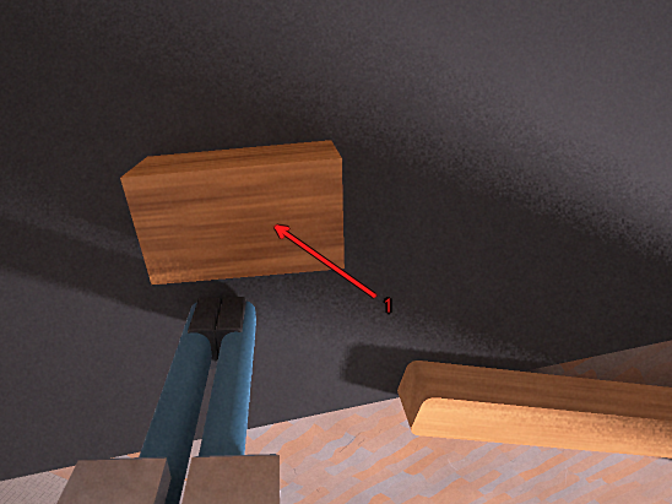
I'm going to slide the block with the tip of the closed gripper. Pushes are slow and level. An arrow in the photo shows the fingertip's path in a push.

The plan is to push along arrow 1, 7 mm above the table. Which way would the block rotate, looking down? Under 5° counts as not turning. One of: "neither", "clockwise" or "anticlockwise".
anticlockwise
